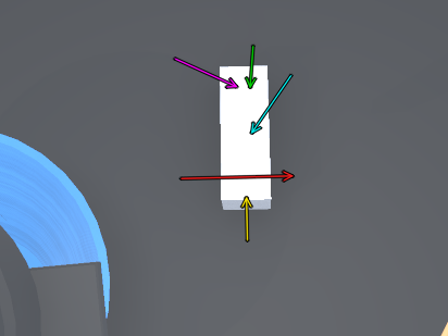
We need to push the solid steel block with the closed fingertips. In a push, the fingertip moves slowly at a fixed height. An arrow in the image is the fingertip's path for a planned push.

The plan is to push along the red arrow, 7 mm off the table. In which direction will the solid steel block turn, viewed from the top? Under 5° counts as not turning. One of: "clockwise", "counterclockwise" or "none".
counterclockwise
